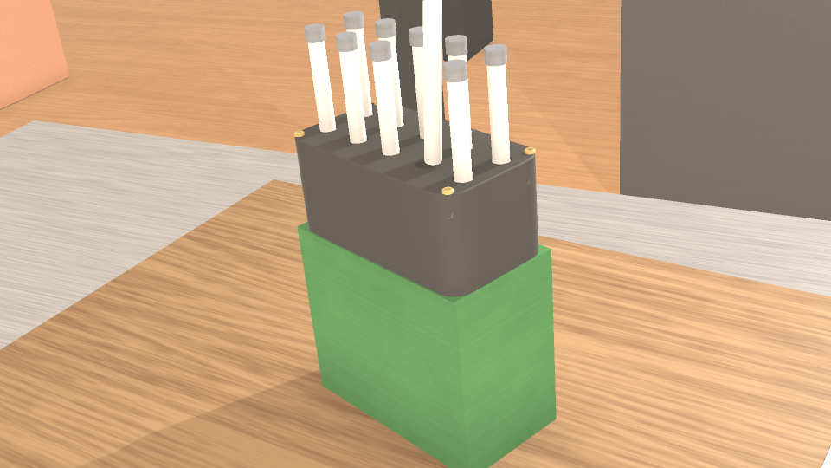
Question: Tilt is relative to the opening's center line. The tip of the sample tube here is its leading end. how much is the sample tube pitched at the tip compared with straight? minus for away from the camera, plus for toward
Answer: +1.9°
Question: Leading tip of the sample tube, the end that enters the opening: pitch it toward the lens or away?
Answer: Away
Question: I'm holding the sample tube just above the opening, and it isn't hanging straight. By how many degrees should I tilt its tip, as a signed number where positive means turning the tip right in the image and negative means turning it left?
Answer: 4.3°
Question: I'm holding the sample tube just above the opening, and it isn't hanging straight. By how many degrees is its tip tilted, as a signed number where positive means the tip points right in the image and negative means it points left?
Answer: -4.3°
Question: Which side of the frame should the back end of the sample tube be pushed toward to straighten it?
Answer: Left
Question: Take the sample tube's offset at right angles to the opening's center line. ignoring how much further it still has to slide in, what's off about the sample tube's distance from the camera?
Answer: it's too close
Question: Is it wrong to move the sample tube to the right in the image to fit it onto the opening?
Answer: Yes
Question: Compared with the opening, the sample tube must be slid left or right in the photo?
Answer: Left
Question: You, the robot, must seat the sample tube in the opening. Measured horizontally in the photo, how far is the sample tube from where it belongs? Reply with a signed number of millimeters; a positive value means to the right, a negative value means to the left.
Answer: +4 mm
